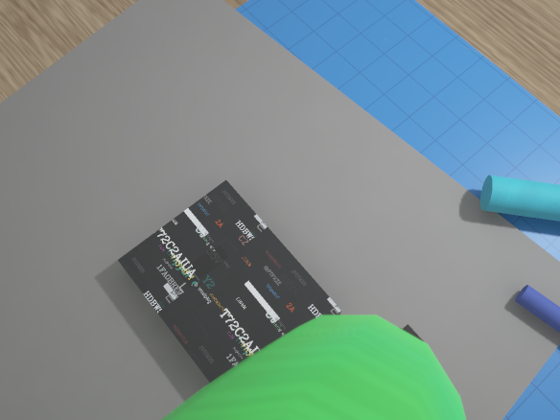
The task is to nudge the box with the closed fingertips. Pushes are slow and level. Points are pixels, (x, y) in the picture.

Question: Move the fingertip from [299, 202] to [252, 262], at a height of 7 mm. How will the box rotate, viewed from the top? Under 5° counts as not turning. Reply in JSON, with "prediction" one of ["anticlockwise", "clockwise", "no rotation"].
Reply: {"prediction": "no rotation"}
